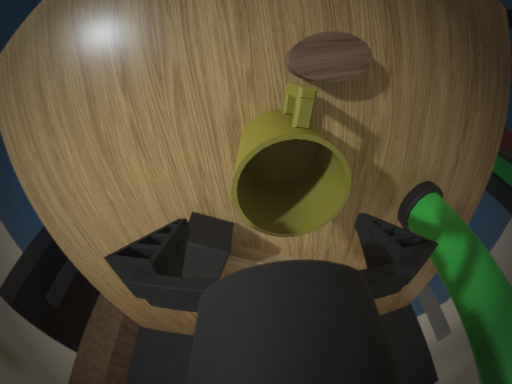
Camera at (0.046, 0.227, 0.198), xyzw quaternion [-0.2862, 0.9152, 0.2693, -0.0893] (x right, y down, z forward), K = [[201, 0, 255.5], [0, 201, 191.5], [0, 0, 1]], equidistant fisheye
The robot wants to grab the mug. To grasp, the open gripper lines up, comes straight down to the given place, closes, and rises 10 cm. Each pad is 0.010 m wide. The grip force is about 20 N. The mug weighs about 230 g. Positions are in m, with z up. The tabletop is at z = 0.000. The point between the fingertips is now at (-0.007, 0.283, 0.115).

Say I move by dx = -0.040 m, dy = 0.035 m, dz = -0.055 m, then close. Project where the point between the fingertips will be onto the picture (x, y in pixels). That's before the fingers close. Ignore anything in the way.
(280, 225)

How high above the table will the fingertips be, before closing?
0.060 m

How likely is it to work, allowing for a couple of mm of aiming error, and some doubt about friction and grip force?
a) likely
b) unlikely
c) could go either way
b

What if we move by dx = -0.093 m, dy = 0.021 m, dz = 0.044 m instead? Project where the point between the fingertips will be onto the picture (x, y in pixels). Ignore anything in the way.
(357, 327)

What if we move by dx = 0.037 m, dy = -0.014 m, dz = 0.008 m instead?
(229, 181)

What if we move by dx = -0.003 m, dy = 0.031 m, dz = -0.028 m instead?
(249, 226)

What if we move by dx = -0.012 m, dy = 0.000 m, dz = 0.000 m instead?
(291, 232)
